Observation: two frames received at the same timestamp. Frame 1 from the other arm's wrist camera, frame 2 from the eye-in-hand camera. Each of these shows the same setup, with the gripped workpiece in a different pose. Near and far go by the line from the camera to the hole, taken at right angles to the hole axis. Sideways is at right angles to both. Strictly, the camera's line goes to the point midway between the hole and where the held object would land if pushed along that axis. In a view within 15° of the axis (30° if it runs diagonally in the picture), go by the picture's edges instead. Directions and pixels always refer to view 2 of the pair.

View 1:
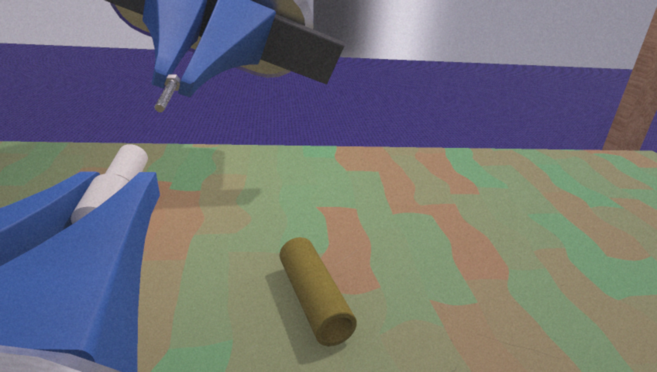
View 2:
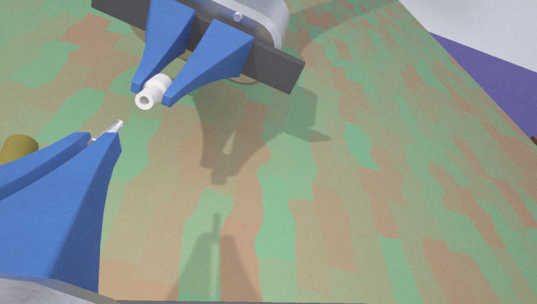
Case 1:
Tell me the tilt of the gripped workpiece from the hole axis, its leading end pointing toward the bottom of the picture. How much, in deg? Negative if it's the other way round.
0.0
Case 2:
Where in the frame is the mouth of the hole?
(144, 101)

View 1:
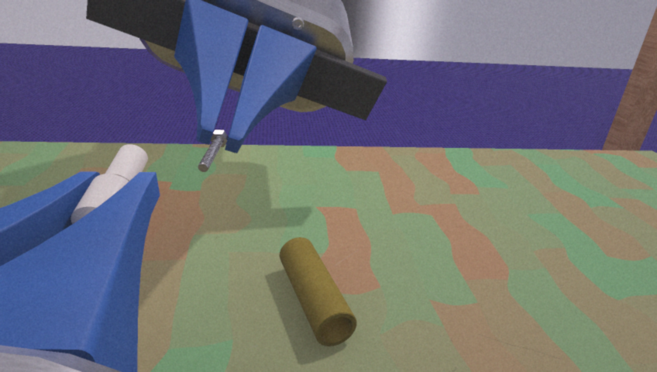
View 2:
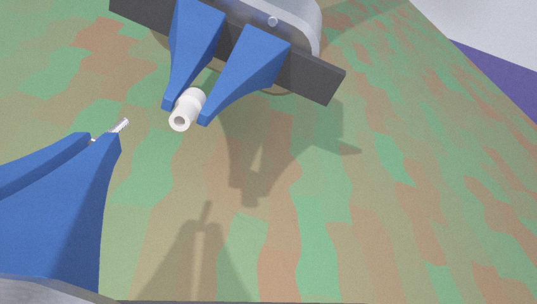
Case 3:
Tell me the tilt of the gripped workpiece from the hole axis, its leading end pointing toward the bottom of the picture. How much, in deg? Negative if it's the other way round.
-3.1
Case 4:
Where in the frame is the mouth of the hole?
(179, 121)

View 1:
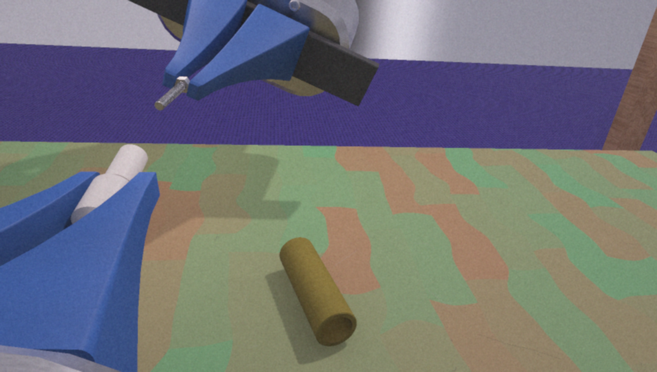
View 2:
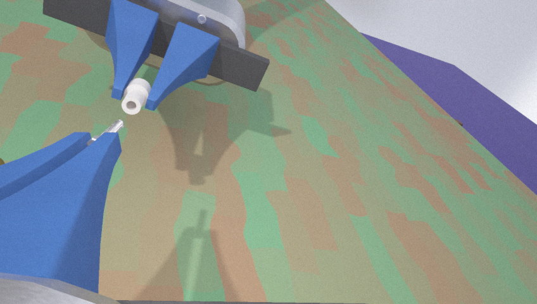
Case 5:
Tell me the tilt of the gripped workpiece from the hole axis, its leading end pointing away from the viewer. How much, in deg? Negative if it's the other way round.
-6.6
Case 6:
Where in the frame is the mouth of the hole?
(131, 105)

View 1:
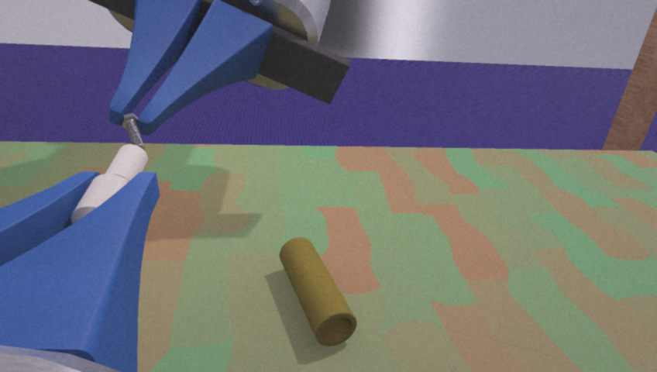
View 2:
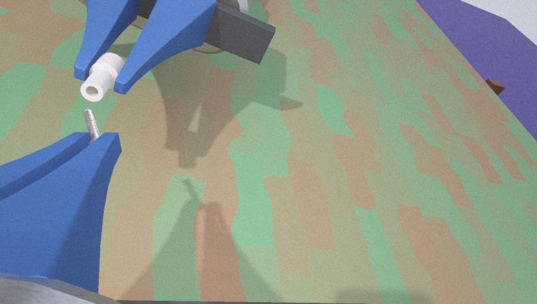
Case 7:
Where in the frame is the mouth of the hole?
(91, 91)

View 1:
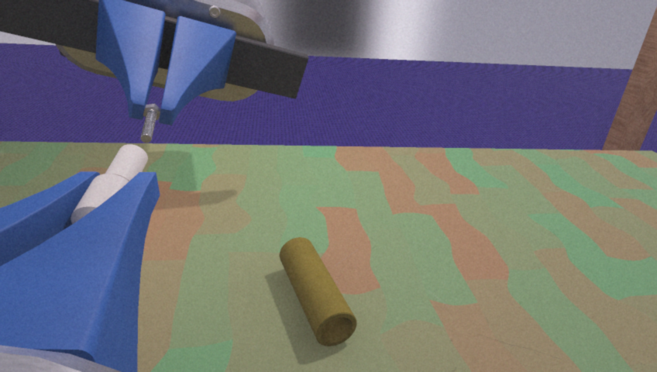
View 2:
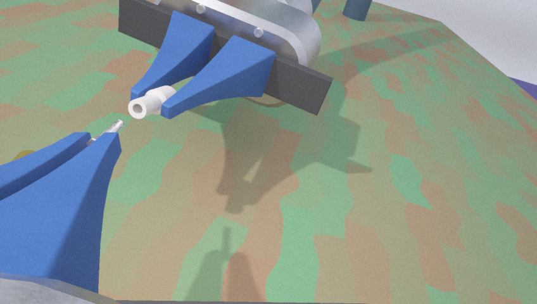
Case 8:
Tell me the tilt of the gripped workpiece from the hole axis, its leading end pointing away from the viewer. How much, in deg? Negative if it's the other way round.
5.9
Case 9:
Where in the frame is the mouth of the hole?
(137, 109)

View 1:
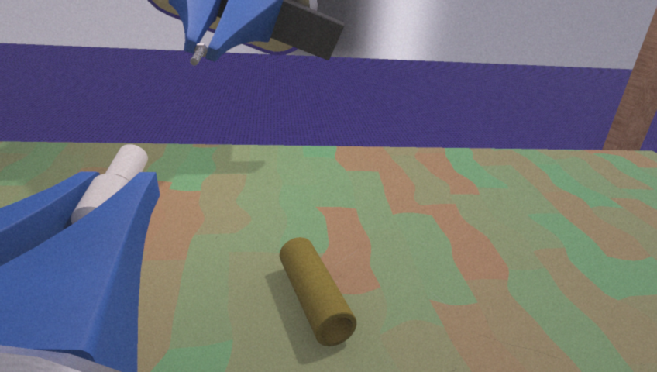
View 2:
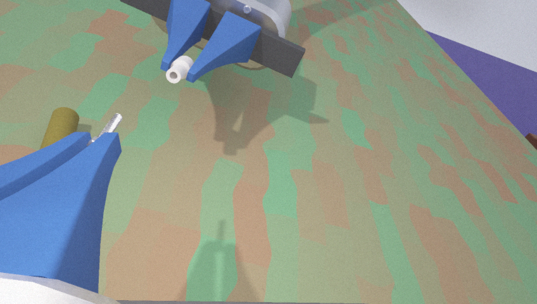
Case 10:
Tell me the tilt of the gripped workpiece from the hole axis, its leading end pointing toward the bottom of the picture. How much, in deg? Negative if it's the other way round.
-8.9
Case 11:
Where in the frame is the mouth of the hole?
(173, 75)
